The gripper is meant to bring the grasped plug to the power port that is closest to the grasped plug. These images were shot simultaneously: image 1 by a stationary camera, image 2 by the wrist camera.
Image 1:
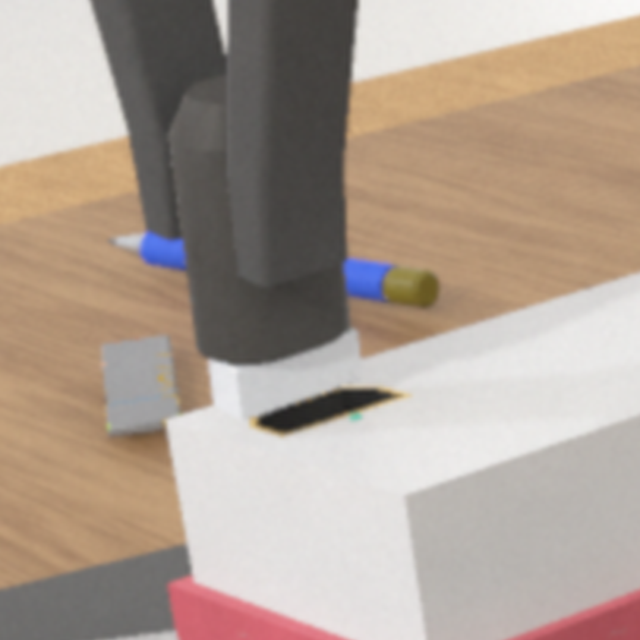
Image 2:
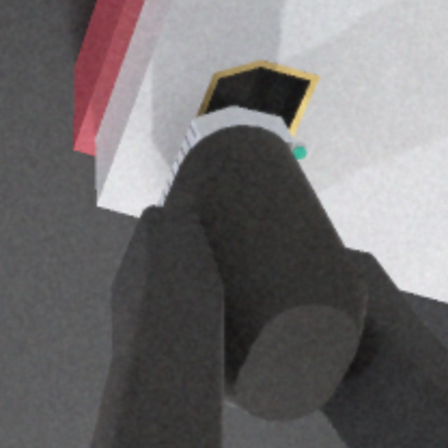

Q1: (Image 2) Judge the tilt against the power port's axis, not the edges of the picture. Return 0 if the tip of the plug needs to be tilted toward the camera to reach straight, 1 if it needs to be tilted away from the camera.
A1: 1
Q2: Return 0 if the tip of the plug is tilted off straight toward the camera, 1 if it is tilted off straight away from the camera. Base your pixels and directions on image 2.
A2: 0
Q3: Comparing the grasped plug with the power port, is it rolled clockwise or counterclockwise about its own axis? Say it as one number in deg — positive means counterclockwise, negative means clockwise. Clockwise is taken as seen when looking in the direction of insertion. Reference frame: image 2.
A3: 0
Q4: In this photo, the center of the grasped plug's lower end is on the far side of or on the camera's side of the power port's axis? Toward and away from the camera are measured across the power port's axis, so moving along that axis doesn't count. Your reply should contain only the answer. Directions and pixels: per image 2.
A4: far side
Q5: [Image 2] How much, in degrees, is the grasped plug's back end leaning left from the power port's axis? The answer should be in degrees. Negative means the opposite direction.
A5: -5
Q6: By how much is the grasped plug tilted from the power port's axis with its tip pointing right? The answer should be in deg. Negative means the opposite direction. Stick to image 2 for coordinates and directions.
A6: -5
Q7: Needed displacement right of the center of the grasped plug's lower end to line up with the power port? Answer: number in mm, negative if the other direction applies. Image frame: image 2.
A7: 5
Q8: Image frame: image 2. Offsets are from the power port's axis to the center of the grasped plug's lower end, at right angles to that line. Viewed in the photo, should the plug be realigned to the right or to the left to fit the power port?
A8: Right
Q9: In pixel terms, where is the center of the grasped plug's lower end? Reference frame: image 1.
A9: (279,388)
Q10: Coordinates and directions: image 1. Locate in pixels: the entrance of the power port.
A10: (321,408)
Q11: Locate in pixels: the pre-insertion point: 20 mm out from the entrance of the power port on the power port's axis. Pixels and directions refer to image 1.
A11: (301,280)
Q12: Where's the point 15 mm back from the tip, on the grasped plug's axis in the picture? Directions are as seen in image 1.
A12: (269,295)
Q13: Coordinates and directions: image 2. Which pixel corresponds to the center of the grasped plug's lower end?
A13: (212,171)
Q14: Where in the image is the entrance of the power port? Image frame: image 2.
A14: (240,136)
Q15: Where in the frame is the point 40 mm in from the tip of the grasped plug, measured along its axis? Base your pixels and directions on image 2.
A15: (280,327)
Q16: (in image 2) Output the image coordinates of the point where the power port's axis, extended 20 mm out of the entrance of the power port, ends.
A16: (256,194)
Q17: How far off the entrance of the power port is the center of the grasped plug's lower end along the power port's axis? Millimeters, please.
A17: 4 mm
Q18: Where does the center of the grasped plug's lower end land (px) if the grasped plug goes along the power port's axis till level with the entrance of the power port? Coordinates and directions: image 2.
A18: (210,160)
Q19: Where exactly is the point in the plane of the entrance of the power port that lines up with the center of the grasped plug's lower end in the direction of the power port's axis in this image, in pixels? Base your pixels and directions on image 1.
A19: (284,414)
